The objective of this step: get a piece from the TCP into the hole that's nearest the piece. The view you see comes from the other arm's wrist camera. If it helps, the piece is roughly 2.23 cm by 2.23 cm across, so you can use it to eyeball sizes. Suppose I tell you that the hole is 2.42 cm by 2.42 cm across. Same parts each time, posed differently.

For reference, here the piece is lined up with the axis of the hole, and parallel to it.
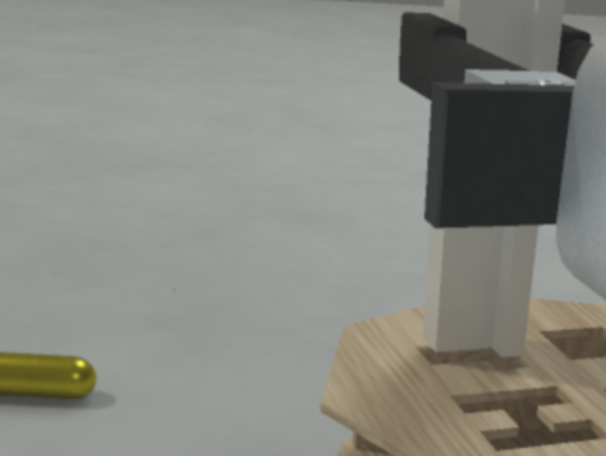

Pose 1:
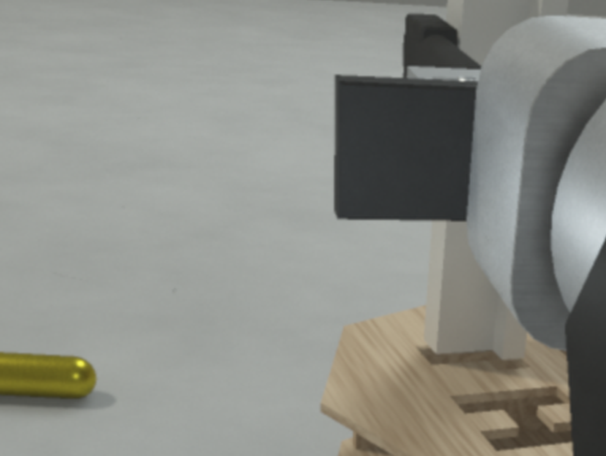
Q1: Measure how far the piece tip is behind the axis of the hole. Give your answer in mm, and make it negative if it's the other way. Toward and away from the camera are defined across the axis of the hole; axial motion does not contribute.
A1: 0
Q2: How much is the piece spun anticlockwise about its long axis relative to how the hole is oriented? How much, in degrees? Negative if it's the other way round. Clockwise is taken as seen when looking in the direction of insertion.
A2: 0.0

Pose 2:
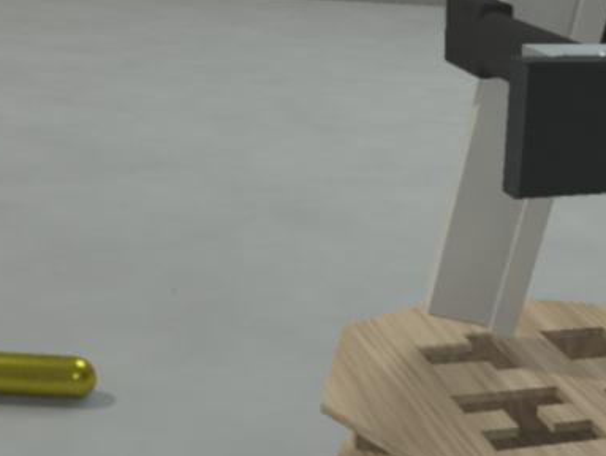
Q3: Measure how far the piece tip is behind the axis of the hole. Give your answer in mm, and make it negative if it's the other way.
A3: 3
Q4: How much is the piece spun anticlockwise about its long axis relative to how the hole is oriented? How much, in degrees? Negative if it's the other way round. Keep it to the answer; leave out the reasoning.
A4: -14.4

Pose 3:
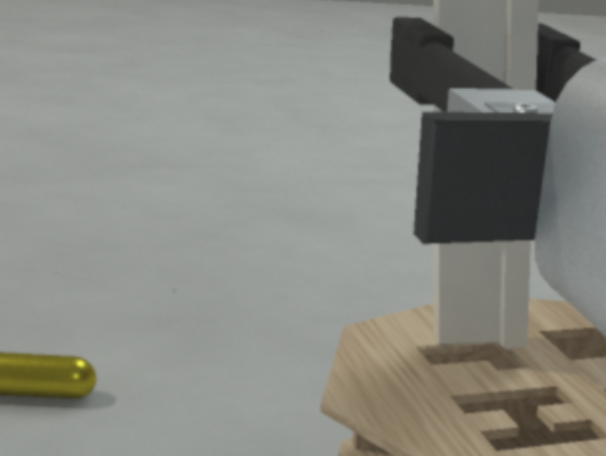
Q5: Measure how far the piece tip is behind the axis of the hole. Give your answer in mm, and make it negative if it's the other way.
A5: 2
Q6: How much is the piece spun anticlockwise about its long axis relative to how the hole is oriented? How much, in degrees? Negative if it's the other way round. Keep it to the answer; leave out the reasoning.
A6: -12.3

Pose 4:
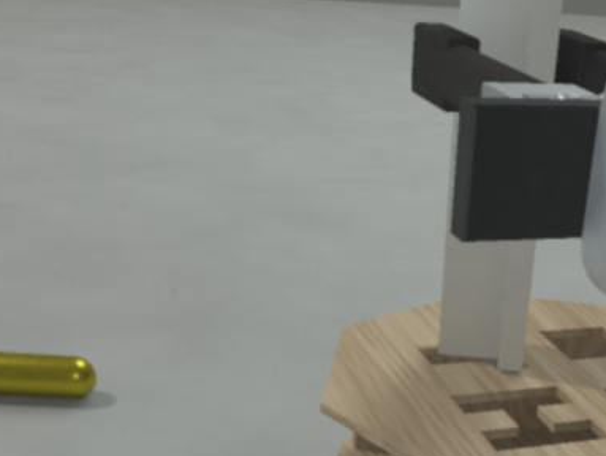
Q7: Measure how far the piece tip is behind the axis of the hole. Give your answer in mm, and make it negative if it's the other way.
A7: -1
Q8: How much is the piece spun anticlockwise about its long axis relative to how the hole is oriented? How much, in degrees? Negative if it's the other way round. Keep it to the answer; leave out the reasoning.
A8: -25.2

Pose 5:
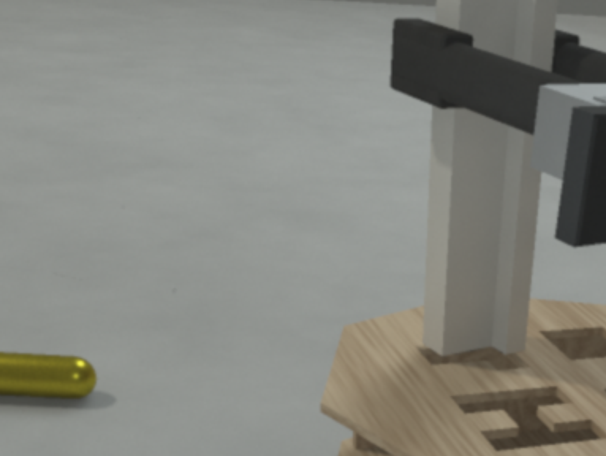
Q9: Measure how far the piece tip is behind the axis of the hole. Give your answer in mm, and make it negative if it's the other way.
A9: 2
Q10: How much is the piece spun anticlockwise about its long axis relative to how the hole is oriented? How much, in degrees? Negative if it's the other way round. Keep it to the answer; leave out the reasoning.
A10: 12.7

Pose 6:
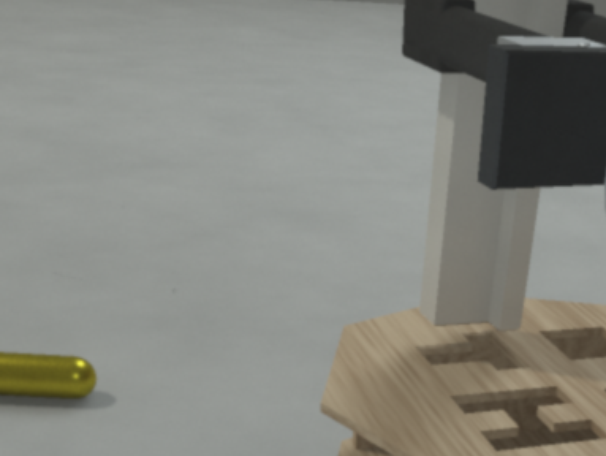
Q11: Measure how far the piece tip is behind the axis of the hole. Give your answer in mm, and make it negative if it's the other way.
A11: 5
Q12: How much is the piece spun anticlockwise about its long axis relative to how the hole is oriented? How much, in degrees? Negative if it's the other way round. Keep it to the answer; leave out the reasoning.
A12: 4.3

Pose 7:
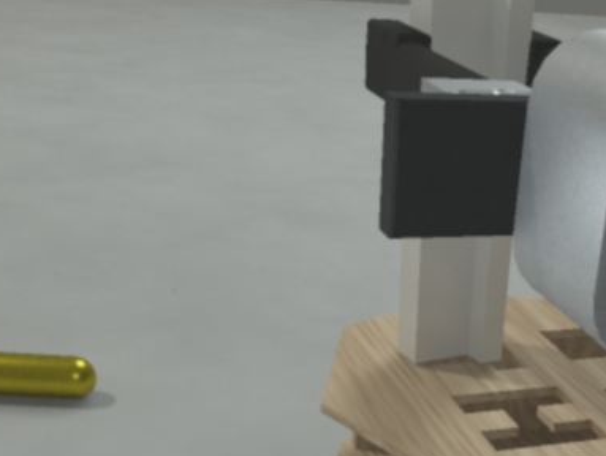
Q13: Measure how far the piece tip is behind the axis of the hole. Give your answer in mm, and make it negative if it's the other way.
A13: -3
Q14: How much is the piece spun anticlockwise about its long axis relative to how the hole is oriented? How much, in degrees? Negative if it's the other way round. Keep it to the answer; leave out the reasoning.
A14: 9.6
